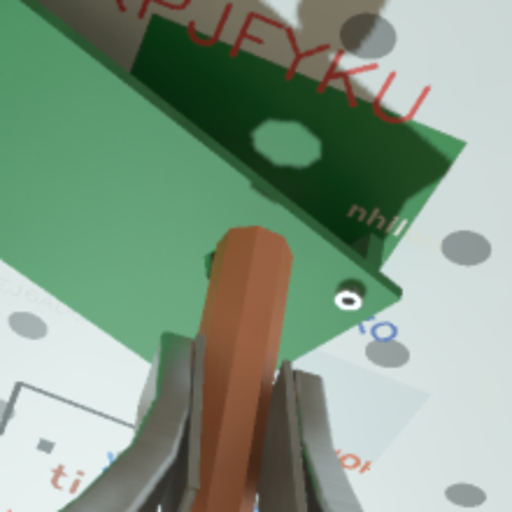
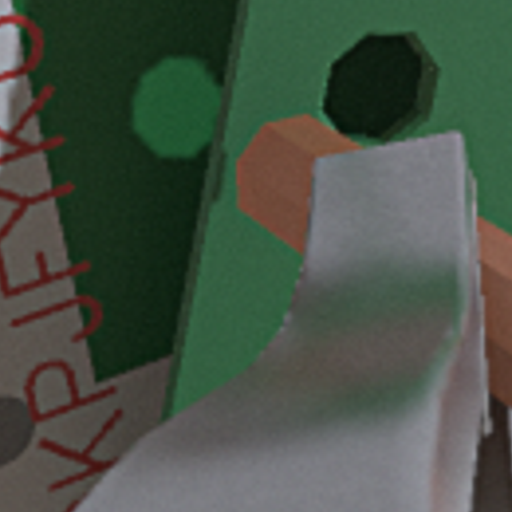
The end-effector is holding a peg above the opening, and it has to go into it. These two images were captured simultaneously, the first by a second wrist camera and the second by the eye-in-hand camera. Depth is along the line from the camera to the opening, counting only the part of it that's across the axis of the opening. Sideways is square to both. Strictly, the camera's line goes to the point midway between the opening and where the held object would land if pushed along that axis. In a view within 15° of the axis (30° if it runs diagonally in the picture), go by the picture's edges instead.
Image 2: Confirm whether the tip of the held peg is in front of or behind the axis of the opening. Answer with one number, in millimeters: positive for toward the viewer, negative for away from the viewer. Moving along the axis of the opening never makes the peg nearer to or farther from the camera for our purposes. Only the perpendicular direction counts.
5.9
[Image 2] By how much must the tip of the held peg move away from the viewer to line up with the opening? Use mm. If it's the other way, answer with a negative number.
5.9
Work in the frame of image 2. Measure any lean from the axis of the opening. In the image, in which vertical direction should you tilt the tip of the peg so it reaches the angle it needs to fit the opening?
Up
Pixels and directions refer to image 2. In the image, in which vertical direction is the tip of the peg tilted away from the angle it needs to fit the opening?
Down
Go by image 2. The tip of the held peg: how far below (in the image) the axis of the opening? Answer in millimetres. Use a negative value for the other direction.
10.9
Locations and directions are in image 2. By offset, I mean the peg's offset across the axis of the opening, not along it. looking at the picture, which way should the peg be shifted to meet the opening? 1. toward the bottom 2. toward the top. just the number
2
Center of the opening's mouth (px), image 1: (243,271)
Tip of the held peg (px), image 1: (255,247)
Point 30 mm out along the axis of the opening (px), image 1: (199,433)
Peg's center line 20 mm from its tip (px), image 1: (233,367)
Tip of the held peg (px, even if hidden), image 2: (287,171)
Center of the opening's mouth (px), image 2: (379,91)
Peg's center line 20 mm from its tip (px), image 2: (397,244)
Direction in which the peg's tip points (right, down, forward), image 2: [-0.49, -0.16, 0.85]
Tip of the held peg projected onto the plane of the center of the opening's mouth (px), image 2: (260,145)
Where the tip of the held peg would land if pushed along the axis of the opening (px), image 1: (263,217)
